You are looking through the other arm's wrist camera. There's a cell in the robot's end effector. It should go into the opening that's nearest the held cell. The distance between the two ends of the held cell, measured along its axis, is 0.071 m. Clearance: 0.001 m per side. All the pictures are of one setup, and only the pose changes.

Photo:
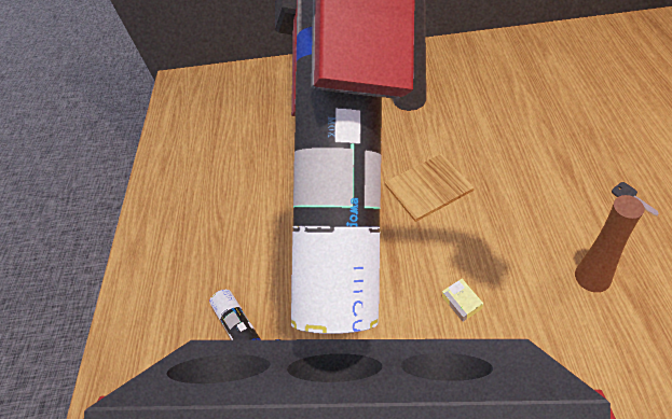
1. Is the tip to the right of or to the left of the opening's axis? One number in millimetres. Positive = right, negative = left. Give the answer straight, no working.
0
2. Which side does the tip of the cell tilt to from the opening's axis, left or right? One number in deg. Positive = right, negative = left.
0
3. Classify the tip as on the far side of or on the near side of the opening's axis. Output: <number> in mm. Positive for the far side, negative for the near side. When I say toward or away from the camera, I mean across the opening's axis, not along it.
0
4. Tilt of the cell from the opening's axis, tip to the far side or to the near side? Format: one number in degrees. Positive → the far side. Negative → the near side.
0
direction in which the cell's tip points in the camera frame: [-0.01, 1.00, -0.02]

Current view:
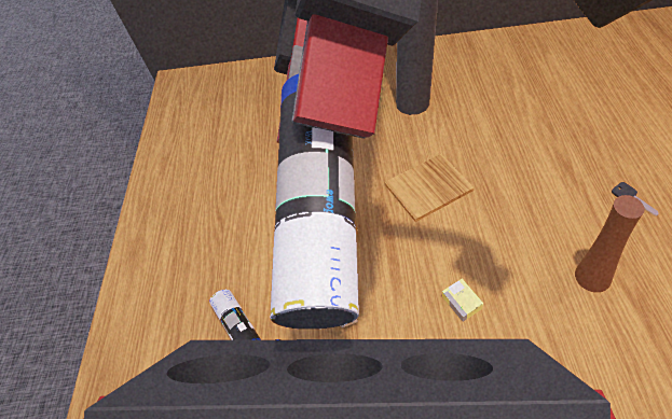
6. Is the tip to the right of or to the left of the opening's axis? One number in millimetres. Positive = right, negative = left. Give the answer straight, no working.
-5
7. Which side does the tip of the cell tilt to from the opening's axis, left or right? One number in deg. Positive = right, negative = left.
1
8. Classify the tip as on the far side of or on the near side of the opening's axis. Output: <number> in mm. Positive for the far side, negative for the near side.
0
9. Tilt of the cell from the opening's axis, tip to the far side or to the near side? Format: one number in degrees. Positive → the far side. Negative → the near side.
-27
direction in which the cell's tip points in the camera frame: [0.08, 0.89, -0.45]
